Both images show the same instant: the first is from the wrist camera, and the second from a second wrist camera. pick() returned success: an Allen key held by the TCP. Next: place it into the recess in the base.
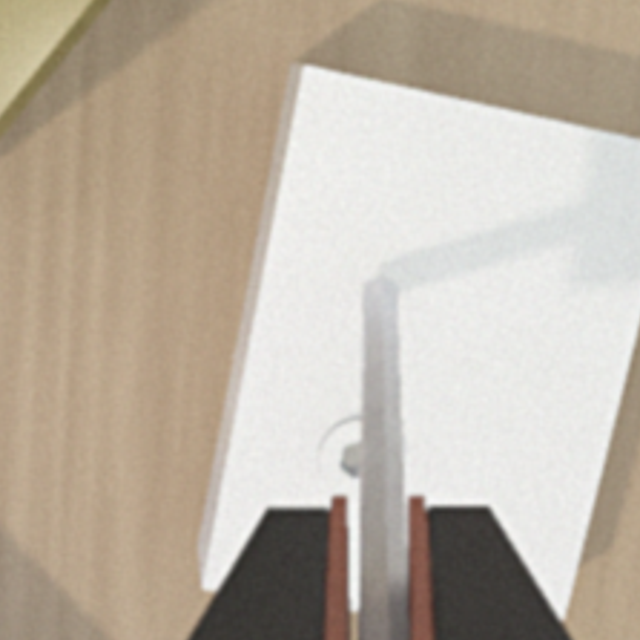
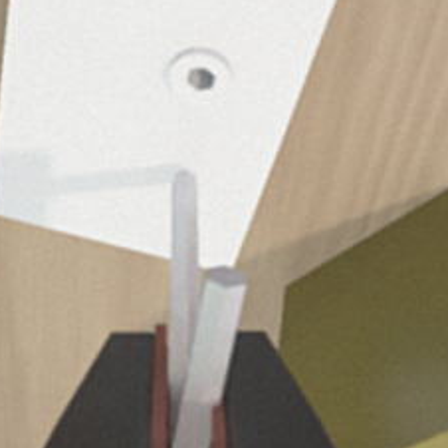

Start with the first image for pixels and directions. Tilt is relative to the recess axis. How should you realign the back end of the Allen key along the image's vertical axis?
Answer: Tilt it up

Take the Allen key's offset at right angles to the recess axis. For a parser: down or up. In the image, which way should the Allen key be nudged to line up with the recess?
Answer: down

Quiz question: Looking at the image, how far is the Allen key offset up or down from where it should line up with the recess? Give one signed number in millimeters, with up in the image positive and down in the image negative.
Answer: +16.8 mm

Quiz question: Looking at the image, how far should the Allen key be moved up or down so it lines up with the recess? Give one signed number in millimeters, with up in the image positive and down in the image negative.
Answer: -16.8 mm

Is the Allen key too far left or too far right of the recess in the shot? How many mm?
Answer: Right, 1.9 mm

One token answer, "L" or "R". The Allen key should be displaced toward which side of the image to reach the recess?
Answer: L

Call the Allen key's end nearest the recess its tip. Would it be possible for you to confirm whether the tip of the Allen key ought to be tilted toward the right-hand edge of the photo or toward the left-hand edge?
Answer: It ought to be tilted toward the left-hand edge.
